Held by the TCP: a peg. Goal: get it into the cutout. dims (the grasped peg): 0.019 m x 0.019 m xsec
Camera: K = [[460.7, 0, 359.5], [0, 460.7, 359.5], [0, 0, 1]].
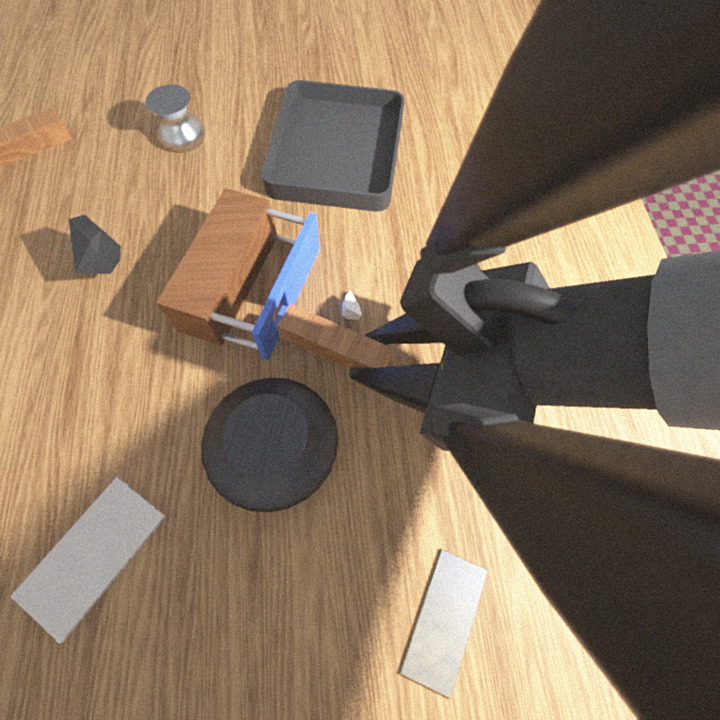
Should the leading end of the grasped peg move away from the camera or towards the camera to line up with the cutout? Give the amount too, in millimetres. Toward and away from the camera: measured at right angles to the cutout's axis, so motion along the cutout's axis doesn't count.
Can't tell exactly from this view: somewhere between 3.0 mm towards and 7.0 mm away. I'd look again from closer, or from another side.
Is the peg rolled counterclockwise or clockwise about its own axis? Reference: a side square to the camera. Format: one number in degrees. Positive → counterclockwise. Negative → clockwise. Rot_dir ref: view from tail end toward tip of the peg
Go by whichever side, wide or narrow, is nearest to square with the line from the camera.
-23
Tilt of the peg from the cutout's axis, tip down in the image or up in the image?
Up
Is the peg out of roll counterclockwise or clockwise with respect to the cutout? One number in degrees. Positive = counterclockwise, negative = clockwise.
0
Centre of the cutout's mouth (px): (281, 311)
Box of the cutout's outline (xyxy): [272, 291, 288, 331]
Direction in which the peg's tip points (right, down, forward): [-0.91, -0.40, 0.13]
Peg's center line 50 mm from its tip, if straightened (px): (352, 342)
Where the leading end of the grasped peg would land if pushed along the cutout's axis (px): (277, 318)
